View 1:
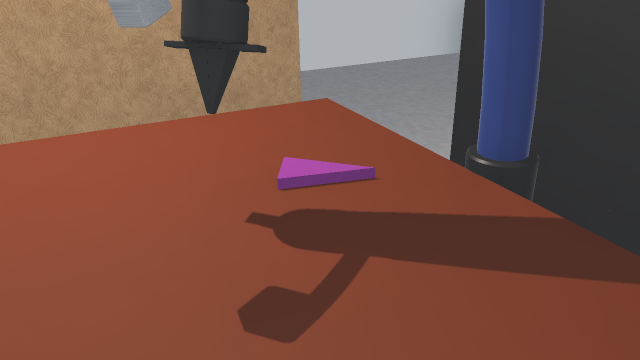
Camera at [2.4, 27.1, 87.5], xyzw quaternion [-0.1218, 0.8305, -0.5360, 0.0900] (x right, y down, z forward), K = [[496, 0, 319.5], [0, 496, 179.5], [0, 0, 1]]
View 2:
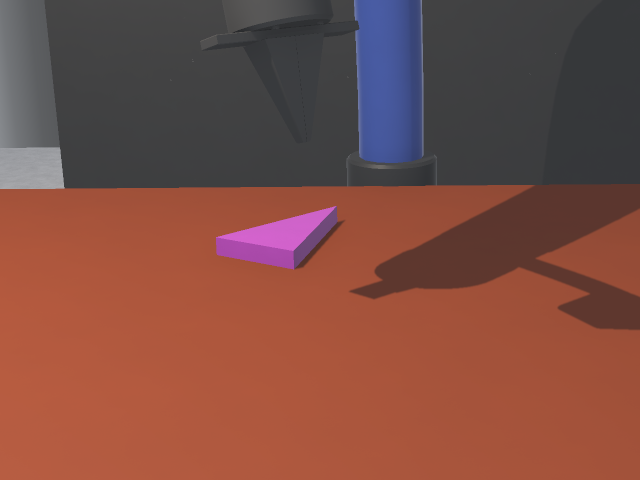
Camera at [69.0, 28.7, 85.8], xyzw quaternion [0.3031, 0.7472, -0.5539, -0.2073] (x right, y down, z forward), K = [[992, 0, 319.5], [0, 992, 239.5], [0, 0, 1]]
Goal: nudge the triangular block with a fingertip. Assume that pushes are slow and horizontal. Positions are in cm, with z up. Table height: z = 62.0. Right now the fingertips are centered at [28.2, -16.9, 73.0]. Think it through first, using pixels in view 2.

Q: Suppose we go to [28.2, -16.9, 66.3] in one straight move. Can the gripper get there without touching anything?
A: Path of the gripper's tip: [303, 142] to [307, 244]
Height above the table: 11.0 cm to 4.3 cm
Nothing is in the way.
Answer: Yes.
